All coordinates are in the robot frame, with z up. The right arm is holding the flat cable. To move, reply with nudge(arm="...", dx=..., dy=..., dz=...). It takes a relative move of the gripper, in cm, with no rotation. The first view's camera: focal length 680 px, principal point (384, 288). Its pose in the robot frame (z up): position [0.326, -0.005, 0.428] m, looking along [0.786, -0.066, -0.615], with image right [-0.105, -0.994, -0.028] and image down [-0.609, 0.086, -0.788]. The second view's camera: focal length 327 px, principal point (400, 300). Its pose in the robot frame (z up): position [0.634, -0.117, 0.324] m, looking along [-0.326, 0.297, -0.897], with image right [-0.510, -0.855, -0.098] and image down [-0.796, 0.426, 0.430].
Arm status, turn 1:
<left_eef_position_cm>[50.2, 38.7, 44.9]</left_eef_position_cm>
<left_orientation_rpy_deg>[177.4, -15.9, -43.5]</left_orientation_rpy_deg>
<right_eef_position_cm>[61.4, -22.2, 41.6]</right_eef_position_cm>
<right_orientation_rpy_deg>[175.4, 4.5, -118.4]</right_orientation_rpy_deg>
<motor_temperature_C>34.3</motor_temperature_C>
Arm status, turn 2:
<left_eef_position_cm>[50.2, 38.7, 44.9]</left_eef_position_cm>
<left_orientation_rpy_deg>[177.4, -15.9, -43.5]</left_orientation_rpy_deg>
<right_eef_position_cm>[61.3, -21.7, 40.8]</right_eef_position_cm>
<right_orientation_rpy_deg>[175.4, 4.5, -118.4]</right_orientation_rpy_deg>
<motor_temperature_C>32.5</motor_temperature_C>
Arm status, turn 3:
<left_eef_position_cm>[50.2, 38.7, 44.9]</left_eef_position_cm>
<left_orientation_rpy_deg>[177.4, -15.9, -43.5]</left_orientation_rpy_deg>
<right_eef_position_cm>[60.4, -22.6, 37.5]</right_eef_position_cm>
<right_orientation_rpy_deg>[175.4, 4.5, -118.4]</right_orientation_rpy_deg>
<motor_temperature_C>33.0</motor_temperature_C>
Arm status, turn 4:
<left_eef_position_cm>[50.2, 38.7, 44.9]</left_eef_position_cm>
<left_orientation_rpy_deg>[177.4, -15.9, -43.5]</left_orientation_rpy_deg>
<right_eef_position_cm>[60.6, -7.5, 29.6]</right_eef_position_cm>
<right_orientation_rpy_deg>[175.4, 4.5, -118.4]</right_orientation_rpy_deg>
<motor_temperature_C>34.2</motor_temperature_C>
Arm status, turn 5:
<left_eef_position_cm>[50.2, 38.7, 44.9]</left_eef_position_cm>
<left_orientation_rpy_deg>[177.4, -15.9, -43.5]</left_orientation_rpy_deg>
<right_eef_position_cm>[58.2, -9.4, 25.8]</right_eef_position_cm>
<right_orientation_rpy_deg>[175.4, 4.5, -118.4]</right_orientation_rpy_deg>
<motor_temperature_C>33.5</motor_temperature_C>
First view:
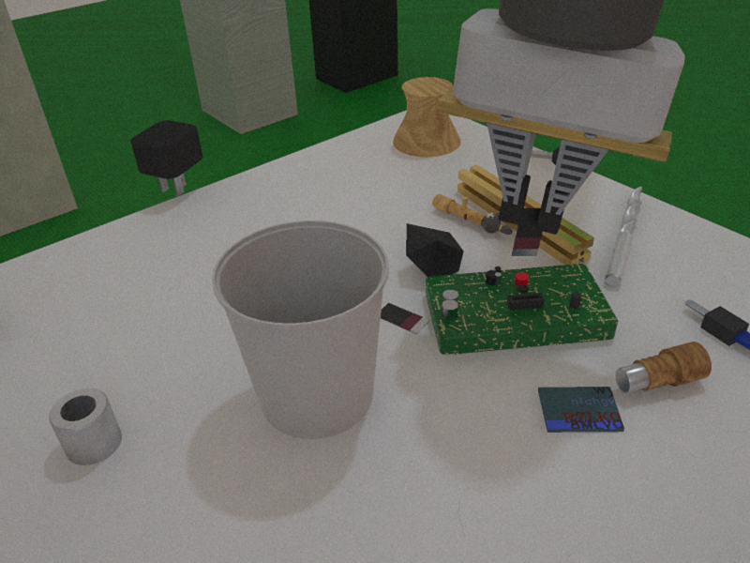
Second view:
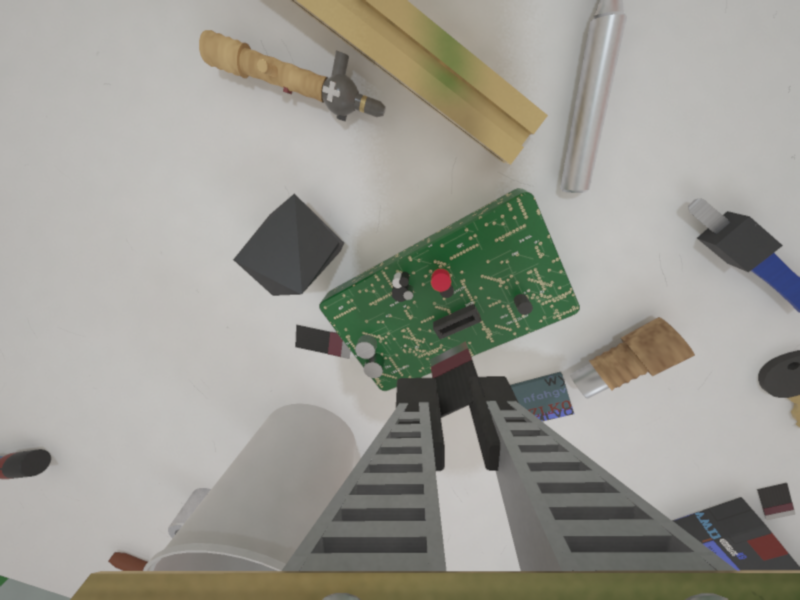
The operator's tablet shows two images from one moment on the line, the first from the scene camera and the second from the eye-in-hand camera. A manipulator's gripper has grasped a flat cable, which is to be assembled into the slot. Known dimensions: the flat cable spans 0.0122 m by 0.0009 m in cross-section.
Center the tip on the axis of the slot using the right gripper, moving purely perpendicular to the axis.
nudge(arm="right", dx=-0.5, dy=-0.2, dz=0.0)

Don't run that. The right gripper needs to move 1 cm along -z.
nudge(arm="right", dx=0.0, dy=0.0, dz=-1.0)

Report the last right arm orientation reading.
[175.4, 4.5, -118.4]
